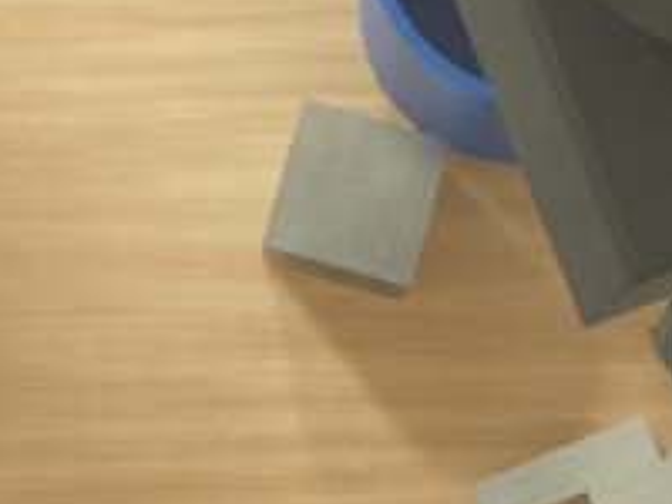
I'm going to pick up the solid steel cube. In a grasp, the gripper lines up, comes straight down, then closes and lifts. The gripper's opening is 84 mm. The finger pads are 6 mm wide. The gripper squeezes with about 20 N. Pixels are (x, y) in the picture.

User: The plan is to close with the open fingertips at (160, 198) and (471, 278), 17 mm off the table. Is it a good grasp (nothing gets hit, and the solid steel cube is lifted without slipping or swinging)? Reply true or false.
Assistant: true
